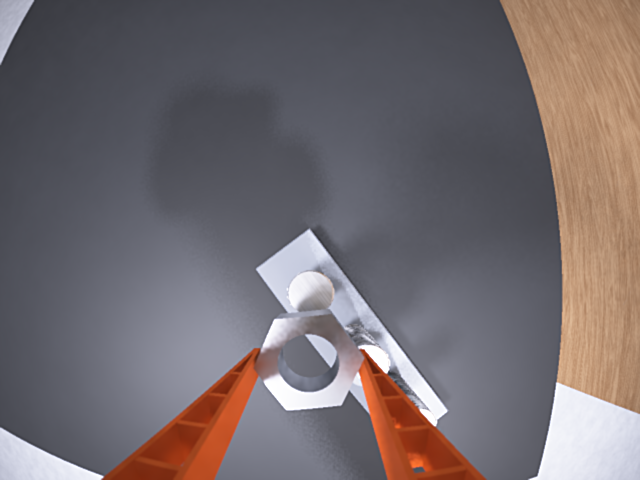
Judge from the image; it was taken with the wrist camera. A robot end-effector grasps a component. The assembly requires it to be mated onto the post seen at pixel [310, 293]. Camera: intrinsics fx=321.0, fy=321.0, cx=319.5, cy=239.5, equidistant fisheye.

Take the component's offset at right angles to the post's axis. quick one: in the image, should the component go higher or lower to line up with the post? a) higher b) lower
a
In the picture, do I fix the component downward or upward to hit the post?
Fix it upward in the picture.
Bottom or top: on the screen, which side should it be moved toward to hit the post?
top
